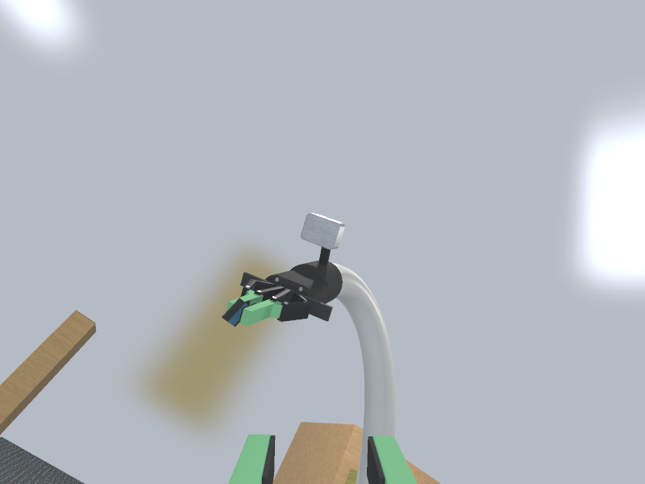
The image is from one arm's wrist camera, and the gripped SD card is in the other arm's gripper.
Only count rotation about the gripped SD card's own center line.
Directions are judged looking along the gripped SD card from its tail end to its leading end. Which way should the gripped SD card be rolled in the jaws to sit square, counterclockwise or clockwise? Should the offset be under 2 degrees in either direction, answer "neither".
Clockwise
